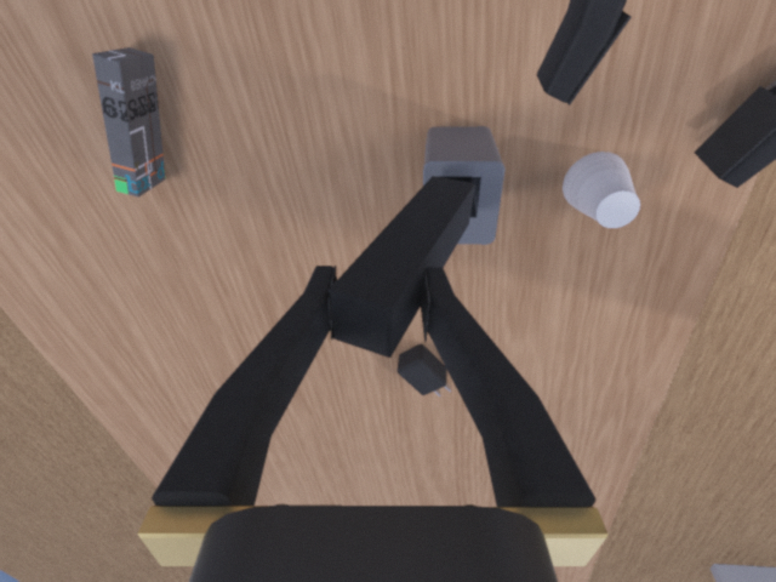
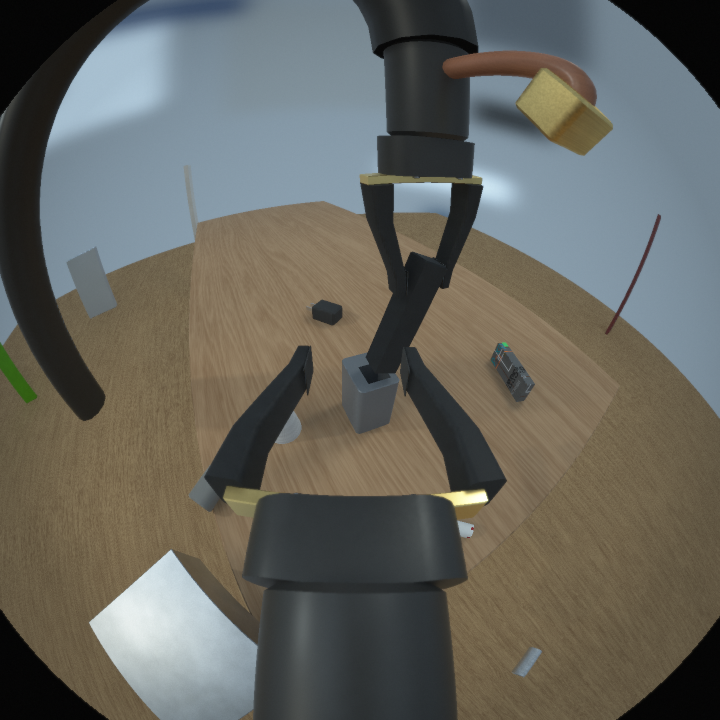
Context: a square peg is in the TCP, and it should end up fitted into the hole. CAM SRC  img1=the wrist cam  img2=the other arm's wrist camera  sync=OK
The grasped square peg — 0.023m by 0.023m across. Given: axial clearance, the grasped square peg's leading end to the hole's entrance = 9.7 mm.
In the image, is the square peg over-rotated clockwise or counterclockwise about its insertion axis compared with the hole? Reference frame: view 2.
clockwise
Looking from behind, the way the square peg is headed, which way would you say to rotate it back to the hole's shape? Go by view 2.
Counterclockwise.
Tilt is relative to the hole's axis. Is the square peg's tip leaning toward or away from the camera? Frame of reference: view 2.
It's leaning toward the camera.
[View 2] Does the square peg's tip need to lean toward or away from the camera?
It needs to lean away from the camera.
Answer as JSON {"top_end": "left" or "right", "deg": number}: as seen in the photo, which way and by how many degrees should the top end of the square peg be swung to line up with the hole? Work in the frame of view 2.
{"top_end": "left", "deg": 15}
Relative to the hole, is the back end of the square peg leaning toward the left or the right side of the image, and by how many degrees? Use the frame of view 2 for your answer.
Toward the right side, 15 degrees
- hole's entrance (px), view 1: [457, 197]
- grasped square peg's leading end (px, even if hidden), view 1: [451, 199]
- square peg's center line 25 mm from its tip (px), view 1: [437, 219]
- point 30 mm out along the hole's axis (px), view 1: [459, 221]
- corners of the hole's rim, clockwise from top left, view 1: [436, 176], [481, 176], [476, 217], [434, 217]
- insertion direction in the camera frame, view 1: [0.10, -0.59, 0.80]
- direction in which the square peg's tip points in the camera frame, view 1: [0.40, -0.56, 0.73]
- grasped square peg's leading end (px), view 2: [379, 366]
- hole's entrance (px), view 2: [374, 372]
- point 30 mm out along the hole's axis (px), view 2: [377, 348]
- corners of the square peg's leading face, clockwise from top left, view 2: [366, 359], [384, 359], [393, 373], [375, 373]
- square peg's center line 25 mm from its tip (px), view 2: [389, 345]
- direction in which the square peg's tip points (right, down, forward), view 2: [-0.33, 0.77, 0.54]
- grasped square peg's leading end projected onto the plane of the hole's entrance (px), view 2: [378, 373]
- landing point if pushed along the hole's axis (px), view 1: [451, 192]
